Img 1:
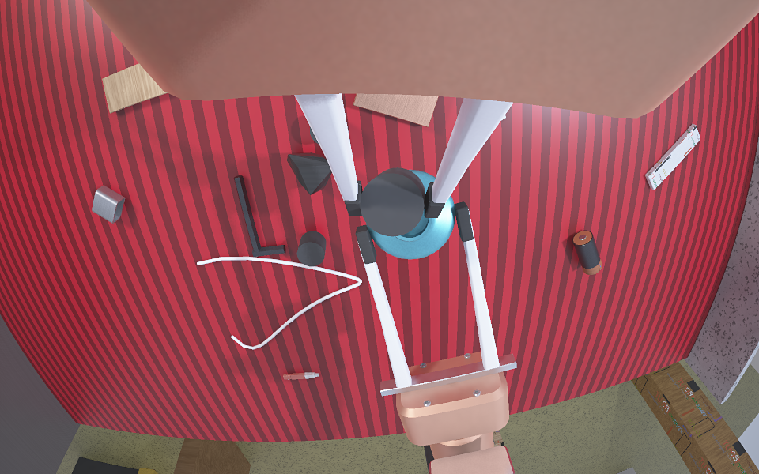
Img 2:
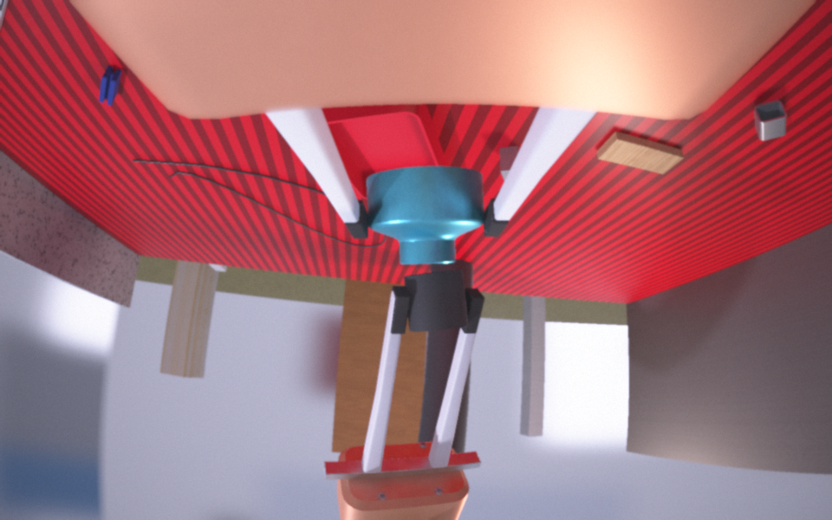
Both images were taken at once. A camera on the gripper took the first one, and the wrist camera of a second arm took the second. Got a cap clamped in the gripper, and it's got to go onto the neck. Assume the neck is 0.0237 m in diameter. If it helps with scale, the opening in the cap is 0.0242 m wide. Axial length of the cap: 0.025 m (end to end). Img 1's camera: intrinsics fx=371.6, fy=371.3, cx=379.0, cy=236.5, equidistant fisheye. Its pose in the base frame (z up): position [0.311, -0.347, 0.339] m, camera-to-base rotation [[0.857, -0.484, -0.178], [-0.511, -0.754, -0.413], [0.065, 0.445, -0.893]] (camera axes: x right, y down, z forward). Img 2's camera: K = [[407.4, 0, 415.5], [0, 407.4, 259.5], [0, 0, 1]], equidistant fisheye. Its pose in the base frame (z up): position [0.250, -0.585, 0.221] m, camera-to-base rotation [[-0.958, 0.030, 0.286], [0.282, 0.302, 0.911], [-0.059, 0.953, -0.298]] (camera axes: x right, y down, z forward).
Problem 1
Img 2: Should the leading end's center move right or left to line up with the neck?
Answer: Left
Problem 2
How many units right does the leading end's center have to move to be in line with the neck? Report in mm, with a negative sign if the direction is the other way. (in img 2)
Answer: -2.1
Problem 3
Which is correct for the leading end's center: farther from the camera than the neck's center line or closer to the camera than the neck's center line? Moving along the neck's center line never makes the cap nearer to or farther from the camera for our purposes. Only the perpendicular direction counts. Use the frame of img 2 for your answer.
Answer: Farther
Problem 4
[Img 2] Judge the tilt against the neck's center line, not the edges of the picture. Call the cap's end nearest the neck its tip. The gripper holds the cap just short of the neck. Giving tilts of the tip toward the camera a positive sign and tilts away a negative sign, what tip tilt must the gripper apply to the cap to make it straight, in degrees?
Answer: +5°
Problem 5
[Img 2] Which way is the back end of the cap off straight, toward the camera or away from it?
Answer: Toward the camera, by 5°.
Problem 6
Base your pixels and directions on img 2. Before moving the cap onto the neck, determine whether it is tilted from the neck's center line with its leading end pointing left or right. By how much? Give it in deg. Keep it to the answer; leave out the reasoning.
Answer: 4 deg left
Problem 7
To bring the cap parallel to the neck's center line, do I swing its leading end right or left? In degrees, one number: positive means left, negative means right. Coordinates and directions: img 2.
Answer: -4
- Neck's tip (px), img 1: [409, 218]
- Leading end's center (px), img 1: [397, 195]
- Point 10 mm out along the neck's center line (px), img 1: [408, 221]
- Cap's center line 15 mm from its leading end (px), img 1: [394, 201]
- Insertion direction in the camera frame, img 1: [0.11, -0.17, 0.98]
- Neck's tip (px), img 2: [427, 263]
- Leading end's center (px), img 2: [433, 273]
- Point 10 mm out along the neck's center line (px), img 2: [428, 286]
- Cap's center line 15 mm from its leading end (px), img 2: [436, 306]
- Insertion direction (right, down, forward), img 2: [-0.04, -1.00, -0.02]
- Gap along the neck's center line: 5.3 mm
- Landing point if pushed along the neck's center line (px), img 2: [432, 262]
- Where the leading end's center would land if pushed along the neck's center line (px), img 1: [398, 194]
